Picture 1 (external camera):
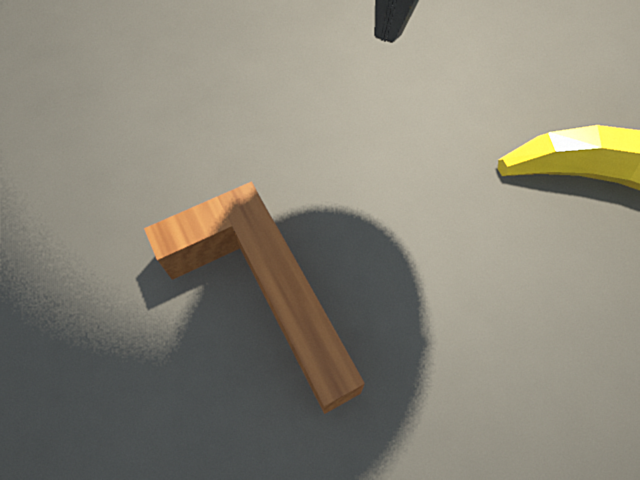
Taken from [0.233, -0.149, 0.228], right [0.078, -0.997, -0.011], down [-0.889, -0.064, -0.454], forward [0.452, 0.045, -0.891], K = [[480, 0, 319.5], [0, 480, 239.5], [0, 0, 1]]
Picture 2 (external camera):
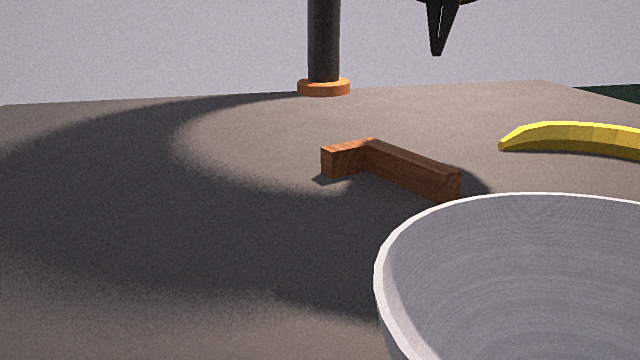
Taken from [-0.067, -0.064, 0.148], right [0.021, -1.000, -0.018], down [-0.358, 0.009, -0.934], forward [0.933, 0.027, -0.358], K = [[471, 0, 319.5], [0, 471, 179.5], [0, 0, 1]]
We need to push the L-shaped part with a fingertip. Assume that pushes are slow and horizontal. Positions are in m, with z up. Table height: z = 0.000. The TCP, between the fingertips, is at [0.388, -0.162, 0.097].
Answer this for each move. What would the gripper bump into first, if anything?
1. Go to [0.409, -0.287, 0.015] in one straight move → The banana
